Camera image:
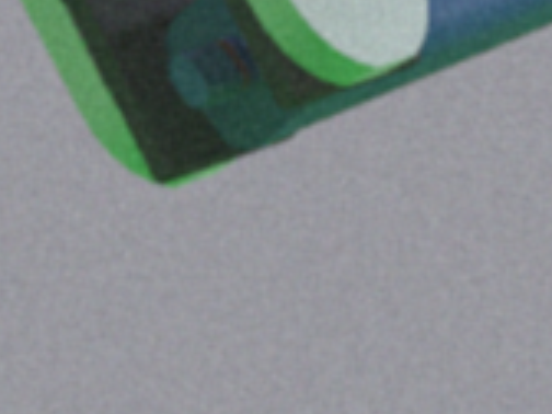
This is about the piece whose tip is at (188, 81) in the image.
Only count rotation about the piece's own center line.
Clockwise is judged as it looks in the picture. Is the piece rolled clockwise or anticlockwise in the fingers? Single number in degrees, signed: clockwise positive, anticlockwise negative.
-9

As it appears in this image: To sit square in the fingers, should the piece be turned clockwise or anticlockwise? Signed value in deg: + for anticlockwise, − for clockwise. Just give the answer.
-9
